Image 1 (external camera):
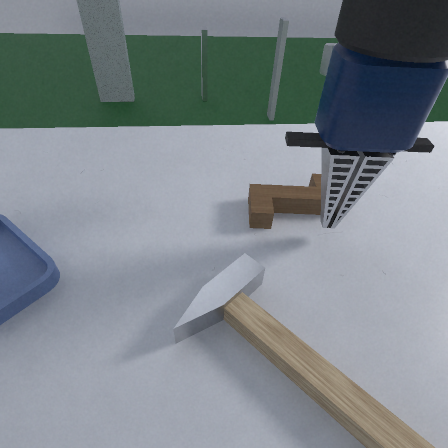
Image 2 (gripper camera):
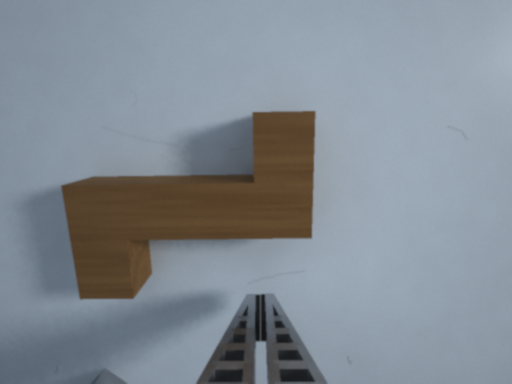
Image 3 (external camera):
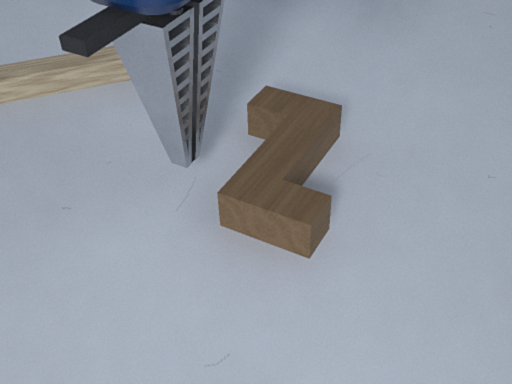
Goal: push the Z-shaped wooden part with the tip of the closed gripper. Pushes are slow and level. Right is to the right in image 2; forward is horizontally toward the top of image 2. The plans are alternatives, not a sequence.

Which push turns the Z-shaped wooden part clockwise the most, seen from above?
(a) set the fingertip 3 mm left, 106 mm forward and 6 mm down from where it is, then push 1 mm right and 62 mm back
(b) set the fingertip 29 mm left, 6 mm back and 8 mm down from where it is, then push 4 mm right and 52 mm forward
(a)

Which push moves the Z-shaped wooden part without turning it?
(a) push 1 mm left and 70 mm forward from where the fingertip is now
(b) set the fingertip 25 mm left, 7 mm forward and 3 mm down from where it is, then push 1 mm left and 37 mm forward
(b)

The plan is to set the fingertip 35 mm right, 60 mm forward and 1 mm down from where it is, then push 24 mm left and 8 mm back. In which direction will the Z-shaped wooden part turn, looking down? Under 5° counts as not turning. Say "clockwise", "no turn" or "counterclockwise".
no turn
